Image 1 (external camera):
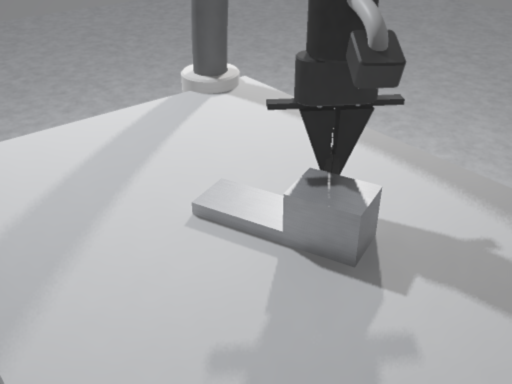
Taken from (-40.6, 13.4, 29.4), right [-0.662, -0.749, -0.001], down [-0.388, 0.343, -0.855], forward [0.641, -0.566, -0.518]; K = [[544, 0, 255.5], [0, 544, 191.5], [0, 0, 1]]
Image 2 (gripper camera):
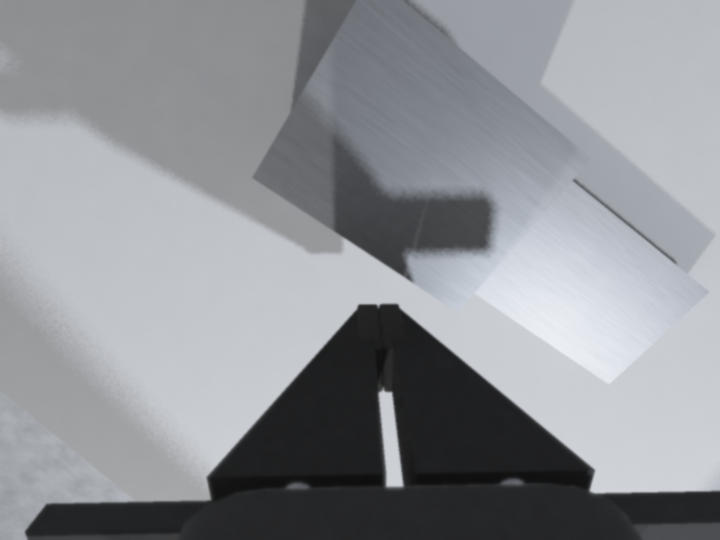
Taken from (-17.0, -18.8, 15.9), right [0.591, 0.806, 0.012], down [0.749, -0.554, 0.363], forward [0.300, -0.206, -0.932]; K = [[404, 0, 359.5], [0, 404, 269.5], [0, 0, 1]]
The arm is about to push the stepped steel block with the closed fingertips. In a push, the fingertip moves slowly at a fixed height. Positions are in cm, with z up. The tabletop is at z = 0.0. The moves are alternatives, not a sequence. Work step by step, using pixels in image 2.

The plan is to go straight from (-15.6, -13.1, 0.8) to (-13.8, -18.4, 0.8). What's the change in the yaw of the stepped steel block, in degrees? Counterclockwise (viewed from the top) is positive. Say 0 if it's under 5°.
Center of mass: (458, 194)
Path: (519, 37) to (414, 181)
Looking along the push, its line passes 1.2 cm right of the center of mass.
Pushing on the right turns it counterclockwise.
Answer: 30

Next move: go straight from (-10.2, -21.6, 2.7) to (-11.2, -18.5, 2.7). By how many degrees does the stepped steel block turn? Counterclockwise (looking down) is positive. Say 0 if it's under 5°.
Center of mass: (458, 194)
Path: (404, 320) to (460, 251)
Looking along the push, its line passes 1.1 cm right of the center of mass.
Pushing on the right turns it counterclockwise.
Answer: 14
